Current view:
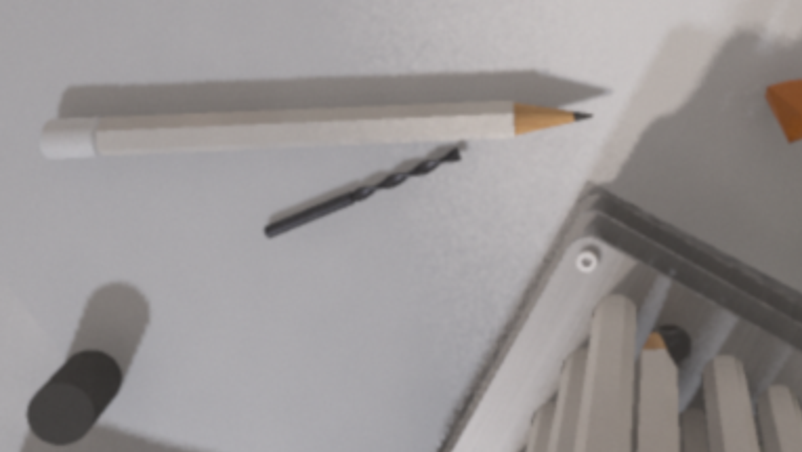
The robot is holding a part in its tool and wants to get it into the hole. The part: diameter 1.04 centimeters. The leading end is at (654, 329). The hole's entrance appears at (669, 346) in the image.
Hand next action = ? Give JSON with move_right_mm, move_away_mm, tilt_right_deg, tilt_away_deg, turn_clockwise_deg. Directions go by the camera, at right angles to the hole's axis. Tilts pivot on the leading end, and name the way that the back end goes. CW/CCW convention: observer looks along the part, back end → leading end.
{"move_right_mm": 3.5, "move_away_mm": 4.3, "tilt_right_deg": 1, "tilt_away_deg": -2, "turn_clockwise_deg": 0}

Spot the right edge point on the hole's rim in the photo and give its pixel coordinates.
(692, 346)

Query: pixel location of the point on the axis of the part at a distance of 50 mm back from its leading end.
(652, 432)

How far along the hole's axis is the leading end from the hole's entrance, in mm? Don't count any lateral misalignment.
0 mm

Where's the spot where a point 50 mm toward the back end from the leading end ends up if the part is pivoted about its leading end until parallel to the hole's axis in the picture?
(654, 425)

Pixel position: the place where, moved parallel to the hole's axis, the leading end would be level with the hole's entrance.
(654, 329)
